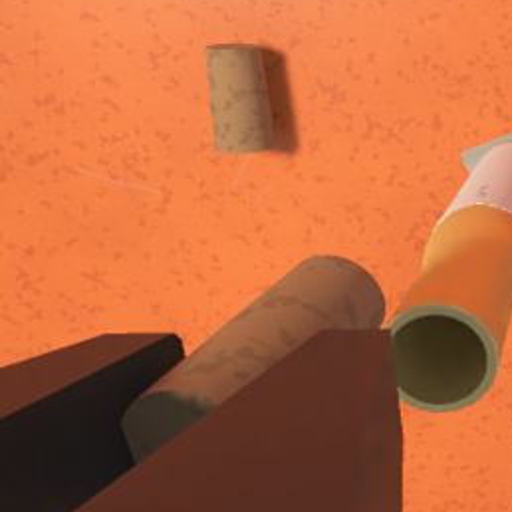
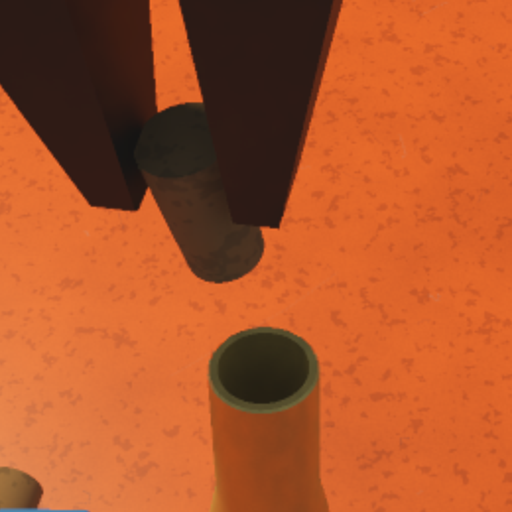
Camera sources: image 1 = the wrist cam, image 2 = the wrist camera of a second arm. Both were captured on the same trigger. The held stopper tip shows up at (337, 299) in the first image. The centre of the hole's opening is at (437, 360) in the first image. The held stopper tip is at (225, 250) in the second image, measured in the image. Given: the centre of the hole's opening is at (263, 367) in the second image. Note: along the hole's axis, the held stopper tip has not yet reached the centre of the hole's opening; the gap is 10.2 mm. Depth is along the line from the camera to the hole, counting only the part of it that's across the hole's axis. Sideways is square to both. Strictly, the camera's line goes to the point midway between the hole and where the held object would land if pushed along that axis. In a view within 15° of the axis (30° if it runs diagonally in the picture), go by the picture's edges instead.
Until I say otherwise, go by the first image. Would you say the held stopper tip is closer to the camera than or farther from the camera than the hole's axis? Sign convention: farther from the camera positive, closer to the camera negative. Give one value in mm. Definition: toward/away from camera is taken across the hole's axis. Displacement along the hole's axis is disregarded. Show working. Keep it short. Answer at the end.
The first image: tip at (337, 299), hole at (437, 360)
The second image: tip at (225, 250), hole at (263, 367)
Let g be the gap along the axis, d the offset away from the first image's camera, and s the offset to the right in the first image
s ≈ -16.1 mm
In the first image it looks -2.9 mm out along the axis: 0.5 g + 0.86 d + 0.12 s = -2.9
In the second image it looks 19.3 mm out along the axis: 0.65 g - 0.5 d - 0.57 s = 19.3
Solving: g = 10.2 mm, d = -7.0 mm
Final answer: -7.0
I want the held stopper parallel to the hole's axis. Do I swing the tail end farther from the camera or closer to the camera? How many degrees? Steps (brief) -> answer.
Tip at (337, 299)
10 mm back along its center line: (297, 344)
If it were straight, that would be at (308, 333)
The difference has a component of 16.6 px farther from the camera
At about 7.69 px/mm, that's 16.6 / 7.69 = 2.2 mm
Its tail end leans asin(2.2 / 10) = 13° that way, so its tip points closer to the camera
Final answer: Closer, 13°
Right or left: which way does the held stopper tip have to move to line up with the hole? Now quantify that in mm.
Right, 16.1 mm
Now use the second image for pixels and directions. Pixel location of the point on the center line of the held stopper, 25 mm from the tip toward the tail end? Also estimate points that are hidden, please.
(187, 151)
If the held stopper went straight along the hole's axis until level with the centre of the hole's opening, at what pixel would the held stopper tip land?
(228, 293)
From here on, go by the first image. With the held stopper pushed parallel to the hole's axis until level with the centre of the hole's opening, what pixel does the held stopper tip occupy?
(360, 270)
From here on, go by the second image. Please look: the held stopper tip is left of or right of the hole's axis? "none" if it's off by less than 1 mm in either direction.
Left
